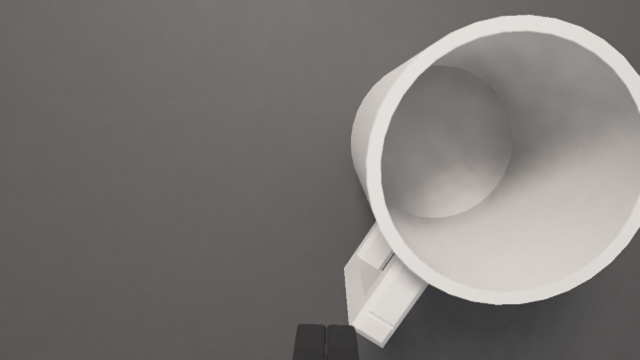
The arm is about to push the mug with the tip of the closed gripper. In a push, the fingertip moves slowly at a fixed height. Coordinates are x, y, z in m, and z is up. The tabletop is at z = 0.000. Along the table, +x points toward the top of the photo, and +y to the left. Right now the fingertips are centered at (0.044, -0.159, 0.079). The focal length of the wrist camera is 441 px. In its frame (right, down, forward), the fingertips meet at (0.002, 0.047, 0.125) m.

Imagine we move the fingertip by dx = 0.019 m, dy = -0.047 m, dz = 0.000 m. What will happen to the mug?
It slides, and turns counterclockwise by about 20° (seen from above).

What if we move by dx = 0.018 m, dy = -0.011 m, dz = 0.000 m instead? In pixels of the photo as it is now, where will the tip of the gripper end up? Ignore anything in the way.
(366, 285)

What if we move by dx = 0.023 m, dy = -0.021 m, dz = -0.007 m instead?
(399, 258)

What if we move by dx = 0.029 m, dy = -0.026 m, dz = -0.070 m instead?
(388, 198)
